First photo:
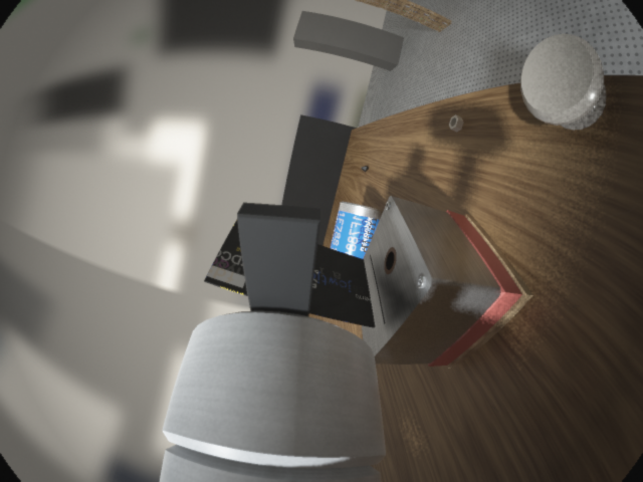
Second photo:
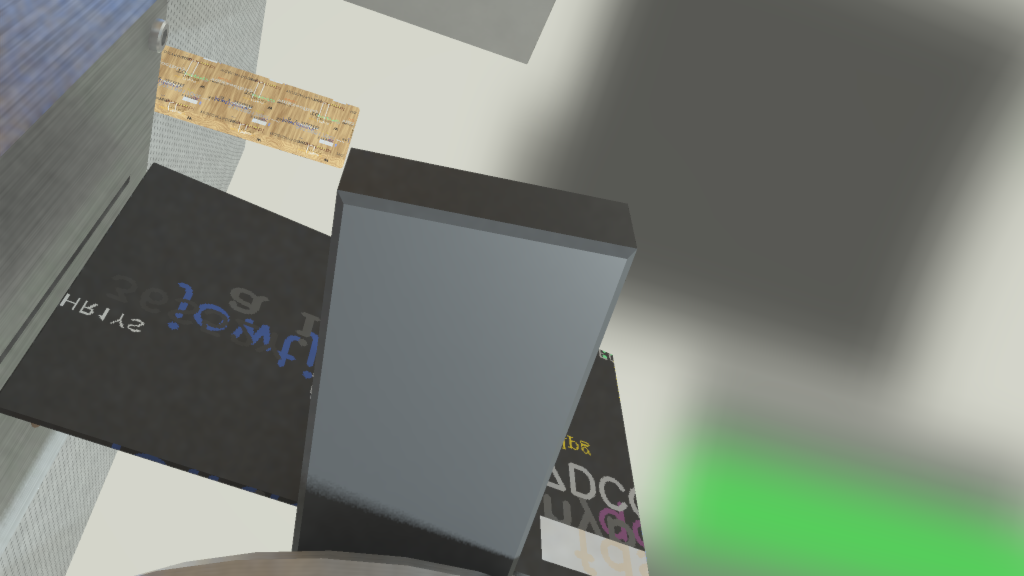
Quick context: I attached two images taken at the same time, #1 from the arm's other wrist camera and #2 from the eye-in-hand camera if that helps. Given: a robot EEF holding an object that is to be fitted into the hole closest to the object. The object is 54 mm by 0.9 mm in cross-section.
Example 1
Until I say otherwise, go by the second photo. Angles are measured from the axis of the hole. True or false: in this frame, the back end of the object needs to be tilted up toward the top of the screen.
True
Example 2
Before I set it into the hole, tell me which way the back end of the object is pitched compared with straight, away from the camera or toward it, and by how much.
Away from the camera by 6°
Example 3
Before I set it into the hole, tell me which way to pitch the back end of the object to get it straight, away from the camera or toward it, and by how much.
Toward the camera by 6°
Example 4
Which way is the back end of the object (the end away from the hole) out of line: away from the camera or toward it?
Away from the camera
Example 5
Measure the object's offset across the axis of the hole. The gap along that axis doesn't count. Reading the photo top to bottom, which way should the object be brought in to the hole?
Toward the bottom
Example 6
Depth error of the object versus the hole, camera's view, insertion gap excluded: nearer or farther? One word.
nearer
